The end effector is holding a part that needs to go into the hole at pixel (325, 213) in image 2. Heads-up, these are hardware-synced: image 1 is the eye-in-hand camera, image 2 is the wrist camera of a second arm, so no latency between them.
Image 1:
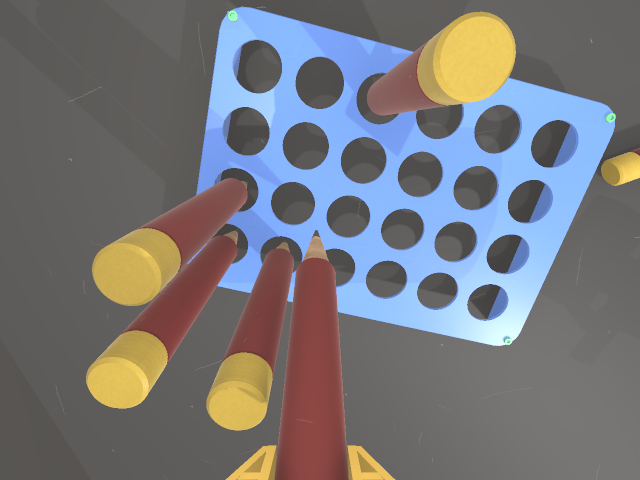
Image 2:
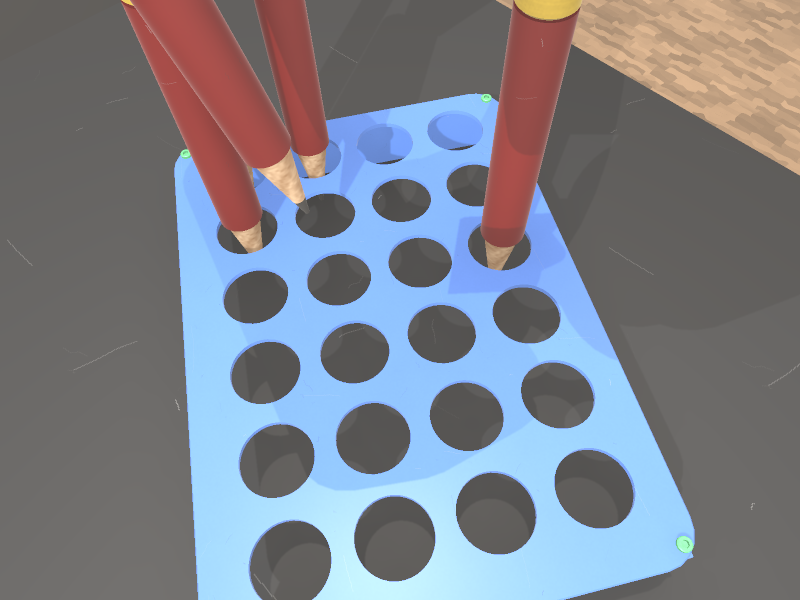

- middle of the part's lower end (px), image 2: (307, 211)
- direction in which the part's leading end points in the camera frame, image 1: [0.00, -0.48, 0.88]
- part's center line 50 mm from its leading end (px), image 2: (244, 112)
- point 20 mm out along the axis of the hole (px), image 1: (289, 213)
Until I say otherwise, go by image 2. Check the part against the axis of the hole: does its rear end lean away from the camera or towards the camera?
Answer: towards
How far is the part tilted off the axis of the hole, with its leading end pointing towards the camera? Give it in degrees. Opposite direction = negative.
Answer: -2.6
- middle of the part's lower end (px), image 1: (316, 231)
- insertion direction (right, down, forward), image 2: [0.03, 0.51, 0.86]
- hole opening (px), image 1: (292, 204)
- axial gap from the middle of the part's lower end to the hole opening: 20.0 mm
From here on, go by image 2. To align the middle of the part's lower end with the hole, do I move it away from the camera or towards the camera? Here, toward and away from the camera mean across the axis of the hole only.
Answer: away
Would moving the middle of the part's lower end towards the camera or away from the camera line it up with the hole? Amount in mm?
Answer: away, 14.2 mm
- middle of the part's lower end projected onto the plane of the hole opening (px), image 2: (315, 245)
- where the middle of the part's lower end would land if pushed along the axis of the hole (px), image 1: (316, 220)
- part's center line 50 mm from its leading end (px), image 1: (315, 298)
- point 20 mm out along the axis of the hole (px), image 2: (317, 178)
